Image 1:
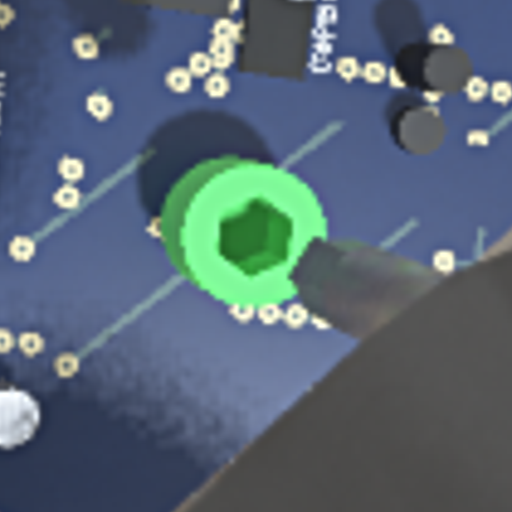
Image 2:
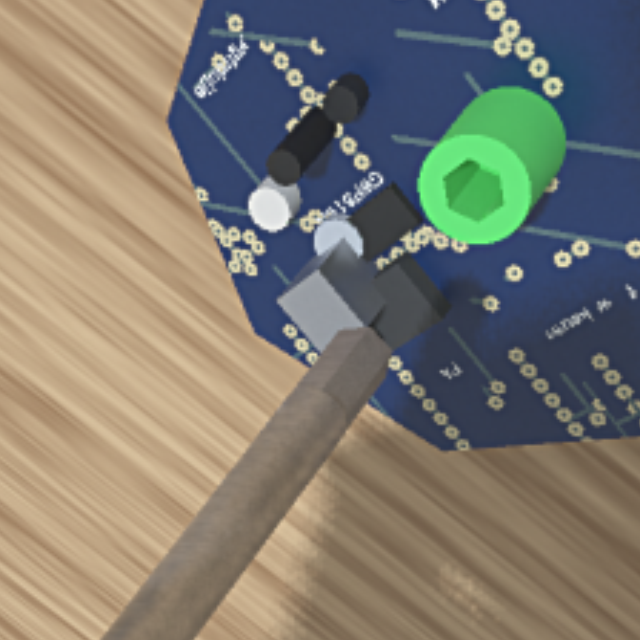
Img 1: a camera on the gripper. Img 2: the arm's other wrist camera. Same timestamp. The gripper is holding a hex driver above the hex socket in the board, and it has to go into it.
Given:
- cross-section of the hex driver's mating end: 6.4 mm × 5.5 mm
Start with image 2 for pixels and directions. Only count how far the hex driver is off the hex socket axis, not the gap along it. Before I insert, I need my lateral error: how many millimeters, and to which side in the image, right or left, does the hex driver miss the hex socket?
0.9 mm, right
